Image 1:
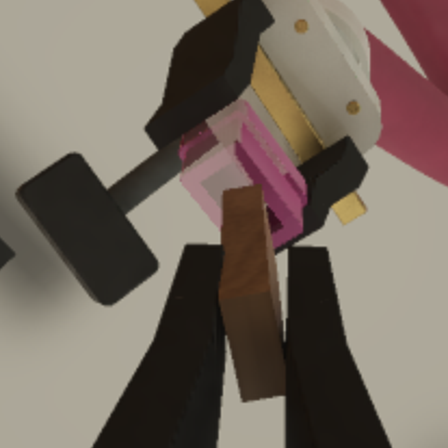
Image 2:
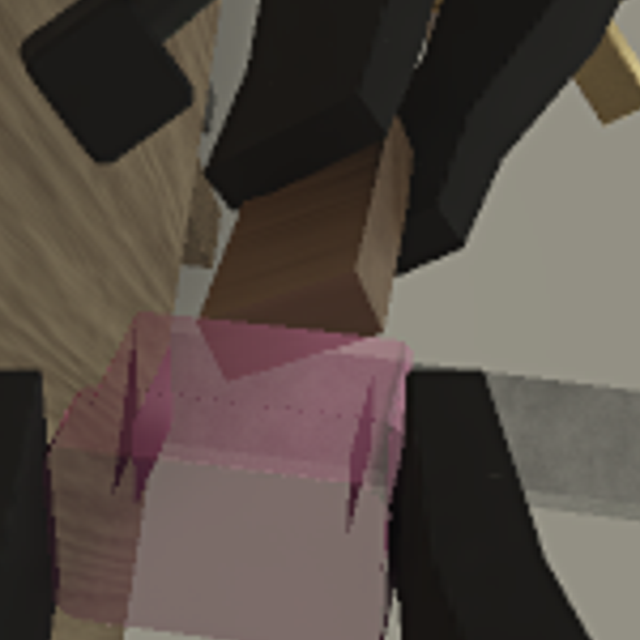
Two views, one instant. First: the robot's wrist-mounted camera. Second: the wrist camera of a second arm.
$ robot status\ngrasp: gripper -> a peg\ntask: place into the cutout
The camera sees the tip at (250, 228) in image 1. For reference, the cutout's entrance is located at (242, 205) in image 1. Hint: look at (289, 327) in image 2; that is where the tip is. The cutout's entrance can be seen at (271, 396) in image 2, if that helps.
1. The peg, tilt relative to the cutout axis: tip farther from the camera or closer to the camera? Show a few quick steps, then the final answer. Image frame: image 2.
Tip at (289, 327)
30 mm back along its center line: (322, 211)
If it were straight, that would be at (338, 194)
The difference has a component of 20.9 px farther from the camera
At about 7.23 px/mm, that's 20.9 / 7.23 = 2.9 mm
Its tail end leans asin(2.9 / 30) = 6° that way, so its tip points closer to the camera
=> closer
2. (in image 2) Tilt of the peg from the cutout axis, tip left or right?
right
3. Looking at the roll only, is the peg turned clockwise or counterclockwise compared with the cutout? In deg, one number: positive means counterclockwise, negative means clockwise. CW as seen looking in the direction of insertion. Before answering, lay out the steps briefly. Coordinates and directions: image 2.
Across its tip, its midline runs from (211, 352) to (369, 301)
Matched to the cutout, that would run from (203, 320) to (376, 334)
So it's rolled about 24° clockwise
=> -24
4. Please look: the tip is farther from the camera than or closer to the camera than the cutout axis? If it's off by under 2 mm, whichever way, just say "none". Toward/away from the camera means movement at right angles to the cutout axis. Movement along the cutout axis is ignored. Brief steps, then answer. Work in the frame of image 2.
Image 2: tip at (289, 327), cutout at (271, 396)
Image 1: tip at (250, 228), cutout at (242, 205)
Let g be the gap along the axis, d the offset away from image 2's camera, and s the offset to the right in image 2
s ≈ -0.6 mm
In image 2 it looks 7.4 mm out along the axis: 0.6 g - 0.8 d = 7.4
In image 1 it looks 1.8 mm across the axis (right is positive): 0.59 d + 0.81 s = 1.8
Solving: g = 17.5 mm, d = 3.9 mm
=> farther
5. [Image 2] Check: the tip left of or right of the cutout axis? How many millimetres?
0.6 mm left
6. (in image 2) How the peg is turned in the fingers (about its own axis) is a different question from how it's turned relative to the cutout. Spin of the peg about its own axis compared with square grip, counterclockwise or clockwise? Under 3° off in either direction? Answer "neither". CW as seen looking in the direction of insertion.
counterclockwise
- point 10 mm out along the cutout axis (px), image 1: (241, 226)
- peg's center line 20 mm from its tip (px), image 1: (252, 270)
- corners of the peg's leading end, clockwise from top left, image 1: (222, 190), (261, 183), (276, 265), (239, 272)
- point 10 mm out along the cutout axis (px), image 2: (291, 340)
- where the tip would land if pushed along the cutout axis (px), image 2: (253, 423)
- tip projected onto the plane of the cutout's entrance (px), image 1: (251, 191)
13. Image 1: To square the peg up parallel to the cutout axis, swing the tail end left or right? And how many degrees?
2° left
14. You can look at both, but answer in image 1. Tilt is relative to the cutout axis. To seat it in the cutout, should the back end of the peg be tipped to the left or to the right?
left
